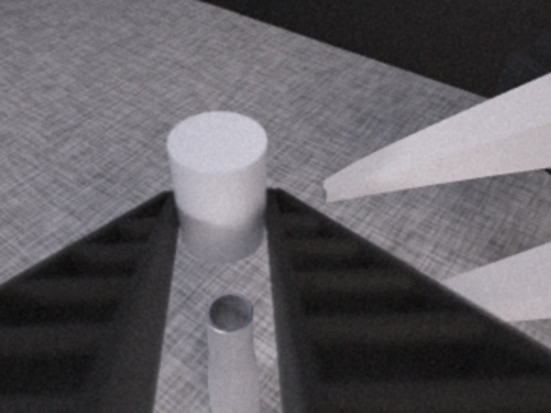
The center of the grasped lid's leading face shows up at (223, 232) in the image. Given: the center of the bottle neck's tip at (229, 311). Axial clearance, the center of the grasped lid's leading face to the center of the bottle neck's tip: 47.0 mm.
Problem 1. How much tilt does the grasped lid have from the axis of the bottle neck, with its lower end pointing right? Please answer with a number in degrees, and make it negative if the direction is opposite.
0

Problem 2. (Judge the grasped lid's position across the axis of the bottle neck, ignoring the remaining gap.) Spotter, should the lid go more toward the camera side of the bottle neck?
No

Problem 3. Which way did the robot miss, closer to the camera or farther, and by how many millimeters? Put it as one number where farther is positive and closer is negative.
-8.9 mm

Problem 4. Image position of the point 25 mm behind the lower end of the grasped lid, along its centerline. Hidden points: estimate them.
(217, 147)

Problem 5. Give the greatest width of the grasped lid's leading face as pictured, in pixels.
83 px

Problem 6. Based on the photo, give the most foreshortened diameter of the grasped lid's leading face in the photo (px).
61 px

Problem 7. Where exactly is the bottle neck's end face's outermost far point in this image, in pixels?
(227, 291)

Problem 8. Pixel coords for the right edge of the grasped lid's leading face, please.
(264, 229)

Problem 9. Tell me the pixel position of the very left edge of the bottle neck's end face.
(204, 313)

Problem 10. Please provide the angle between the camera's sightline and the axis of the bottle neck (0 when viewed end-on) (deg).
33°

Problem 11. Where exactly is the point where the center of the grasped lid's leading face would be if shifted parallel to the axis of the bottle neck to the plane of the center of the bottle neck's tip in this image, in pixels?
(230, 336)

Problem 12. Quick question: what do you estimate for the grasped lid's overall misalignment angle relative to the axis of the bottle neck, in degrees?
0°
